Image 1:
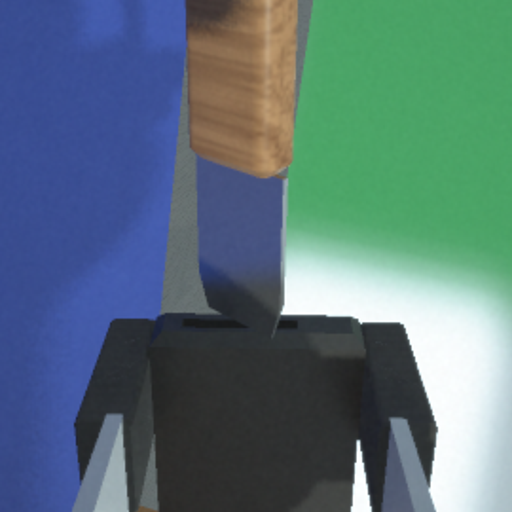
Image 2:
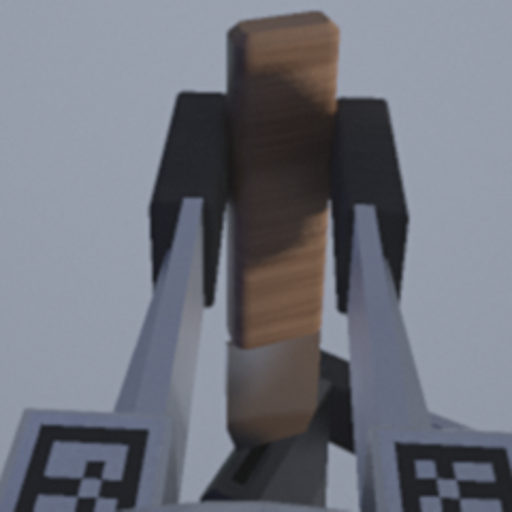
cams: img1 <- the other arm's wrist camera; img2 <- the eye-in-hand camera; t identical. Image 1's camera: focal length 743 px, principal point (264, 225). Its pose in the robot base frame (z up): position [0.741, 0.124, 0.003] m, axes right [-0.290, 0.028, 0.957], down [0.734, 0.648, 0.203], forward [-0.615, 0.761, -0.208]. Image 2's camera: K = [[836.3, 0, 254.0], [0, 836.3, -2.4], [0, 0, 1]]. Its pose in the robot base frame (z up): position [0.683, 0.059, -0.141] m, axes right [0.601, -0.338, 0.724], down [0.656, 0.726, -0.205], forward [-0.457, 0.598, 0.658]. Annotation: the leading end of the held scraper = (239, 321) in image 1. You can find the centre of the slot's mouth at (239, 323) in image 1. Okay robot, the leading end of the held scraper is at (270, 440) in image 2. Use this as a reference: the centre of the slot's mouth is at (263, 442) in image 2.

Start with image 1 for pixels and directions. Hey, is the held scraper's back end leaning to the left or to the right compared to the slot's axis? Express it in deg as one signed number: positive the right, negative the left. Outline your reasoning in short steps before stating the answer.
Tip at (239, 321)
50 mm back along its center line: (239, 81)
If it were straight, that would be at (240, 80)
The difference has a component of 0.5 px to the left
At about 5.66 px/mm, that's 0.5 / 5.66 = 0.1 mm
Its back end leans asin(0.1 / 50) = 0° that way
Answer: 0
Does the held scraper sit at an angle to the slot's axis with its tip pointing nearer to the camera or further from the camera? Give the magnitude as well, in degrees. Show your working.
If it were straight, the held scraper would be seen about 58° from end-on
It's seen about 57° from end-on
Its back end leans 58 - 57 = 1° nearer to the camera, so its tip points further from the camera
Answer: further, 1°
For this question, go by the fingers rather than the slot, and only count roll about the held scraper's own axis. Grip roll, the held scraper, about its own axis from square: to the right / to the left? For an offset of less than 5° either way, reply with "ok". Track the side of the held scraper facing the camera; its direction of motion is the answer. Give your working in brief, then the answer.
Across its tip, its midline runs from (209, 306) to (271, 337)
Square in the fingers, that would run from (221, 301) to (259, 343)
So it's rolled about 21° to the right
Answer: right
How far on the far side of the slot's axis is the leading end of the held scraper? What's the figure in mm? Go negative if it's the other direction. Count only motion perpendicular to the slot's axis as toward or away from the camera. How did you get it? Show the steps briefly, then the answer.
Image 1: tip at (239, 321), slot at (239, 323)
Image 2: tip at (270, 440), slot at (263, 442)
Let g be the gap along the axis, d the offset away from image 1's camera, and s the offset to the right in image 1
s ≈ -0.1 mm
In image 1 it looks 0.4 mm out along the axis: 0.85 g + 0.53 d = 0.4
In image 2 it looks 1.7 mm across the axis (right is positive): -0.88 d + 0.48 s = 1.7
Solving: g = 1.7 mm, d = -2.0 mm
Answer: -2.0
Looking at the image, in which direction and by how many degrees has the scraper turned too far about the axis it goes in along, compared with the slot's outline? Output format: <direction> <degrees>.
clockwise 41
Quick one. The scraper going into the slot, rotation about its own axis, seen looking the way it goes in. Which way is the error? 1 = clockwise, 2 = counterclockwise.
1
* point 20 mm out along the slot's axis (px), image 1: (240, 237)
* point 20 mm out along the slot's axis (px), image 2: (263, 380)
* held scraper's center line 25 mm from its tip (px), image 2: (273, 363)
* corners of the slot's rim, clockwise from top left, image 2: (281, 402), (293, 407), (243, 486), (230, 479)
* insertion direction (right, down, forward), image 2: [0.01, 0.91, 0.41]
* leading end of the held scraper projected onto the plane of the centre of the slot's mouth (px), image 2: (270, 445)
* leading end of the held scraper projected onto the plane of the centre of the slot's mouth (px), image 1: (239, 329)
